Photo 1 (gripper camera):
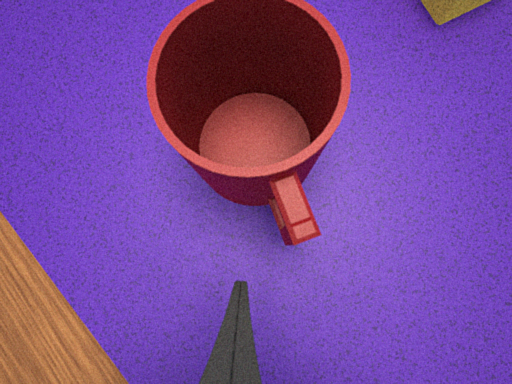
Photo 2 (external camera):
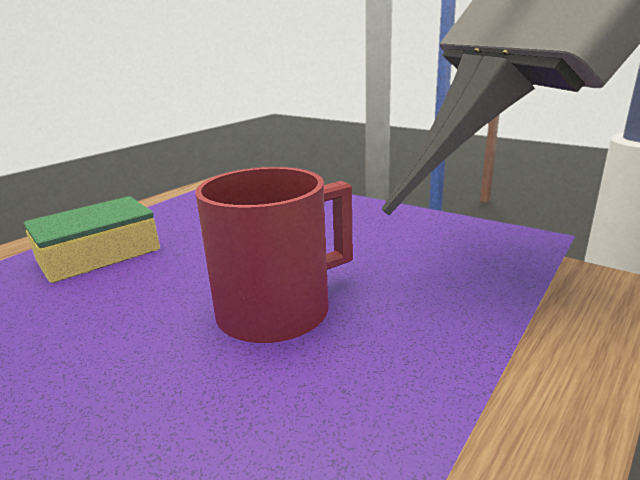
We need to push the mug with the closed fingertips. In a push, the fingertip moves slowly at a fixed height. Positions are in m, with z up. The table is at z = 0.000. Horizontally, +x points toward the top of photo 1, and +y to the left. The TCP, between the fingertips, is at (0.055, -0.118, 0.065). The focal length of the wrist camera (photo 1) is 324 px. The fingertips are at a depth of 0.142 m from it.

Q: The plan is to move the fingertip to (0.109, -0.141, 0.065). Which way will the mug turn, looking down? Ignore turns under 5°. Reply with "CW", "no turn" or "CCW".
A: CCW

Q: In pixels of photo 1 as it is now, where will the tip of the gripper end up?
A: (292, 164)

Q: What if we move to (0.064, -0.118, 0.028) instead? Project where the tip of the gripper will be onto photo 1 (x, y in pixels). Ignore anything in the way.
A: (246, 259)
